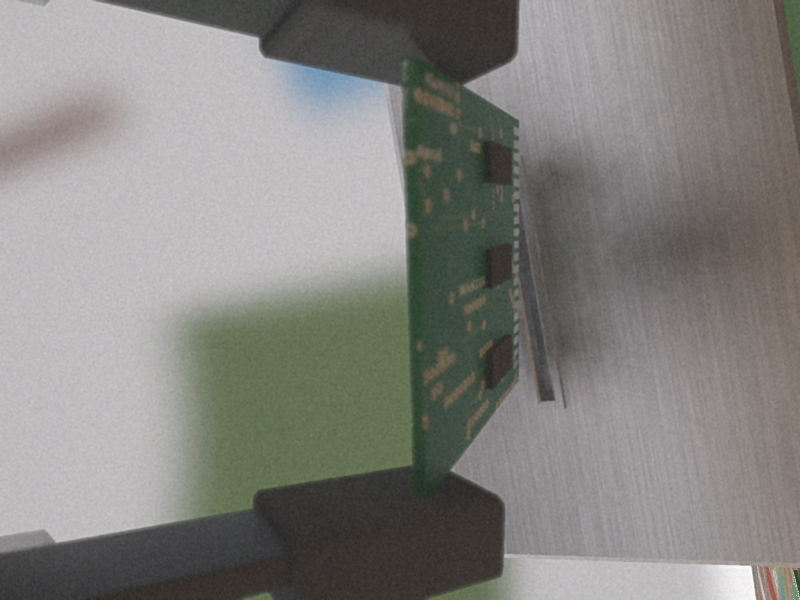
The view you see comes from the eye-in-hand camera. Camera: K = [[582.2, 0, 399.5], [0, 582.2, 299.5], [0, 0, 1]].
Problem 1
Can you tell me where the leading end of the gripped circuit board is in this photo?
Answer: (514, 254)

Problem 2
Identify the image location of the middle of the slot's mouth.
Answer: (526, 285)

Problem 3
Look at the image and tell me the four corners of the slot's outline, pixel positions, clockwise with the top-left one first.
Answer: (500, 169), (513, 166), (553, 401), (540, 402)

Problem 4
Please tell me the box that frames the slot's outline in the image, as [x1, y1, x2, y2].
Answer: [500, 166, 553, 402]

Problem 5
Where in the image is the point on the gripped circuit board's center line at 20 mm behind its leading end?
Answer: (482, 266)

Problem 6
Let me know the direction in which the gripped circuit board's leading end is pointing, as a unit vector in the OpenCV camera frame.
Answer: [0.39, -0.15, 0.91]

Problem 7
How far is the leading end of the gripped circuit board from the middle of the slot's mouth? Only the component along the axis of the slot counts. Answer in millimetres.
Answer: Unclear from nearly end-on: roughly 8 to 20 mm. A look from the side would help.

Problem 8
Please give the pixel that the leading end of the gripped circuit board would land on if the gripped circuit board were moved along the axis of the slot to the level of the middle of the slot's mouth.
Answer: (529, 254)

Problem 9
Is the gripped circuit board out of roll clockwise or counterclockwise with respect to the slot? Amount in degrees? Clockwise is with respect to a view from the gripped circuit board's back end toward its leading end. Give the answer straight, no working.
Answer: 10.7° clockwise

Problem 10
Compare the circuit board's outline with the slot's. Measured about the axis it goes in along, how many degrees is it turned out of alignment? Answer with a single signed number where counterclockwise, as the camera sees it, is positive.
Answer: -10.7 degrees

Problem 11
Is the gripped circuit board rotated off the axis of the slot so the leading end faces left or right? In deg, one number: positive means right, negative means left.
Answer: -1.0

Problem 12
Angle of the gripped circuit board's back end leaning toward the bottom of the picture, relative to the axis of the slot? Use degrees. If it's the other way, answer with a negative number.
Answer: 4.0

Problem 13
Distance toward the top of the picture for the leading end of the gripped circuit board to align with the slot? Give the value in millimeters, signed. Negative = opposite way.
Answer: -6

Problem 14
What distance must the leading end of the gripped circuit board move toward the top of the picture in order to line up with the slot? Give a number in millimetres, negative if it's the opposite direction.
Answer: -6

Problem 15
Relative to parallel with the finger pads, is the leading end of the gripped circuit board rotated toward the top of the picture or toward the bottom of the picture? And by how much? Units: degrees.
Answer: 7.3° up
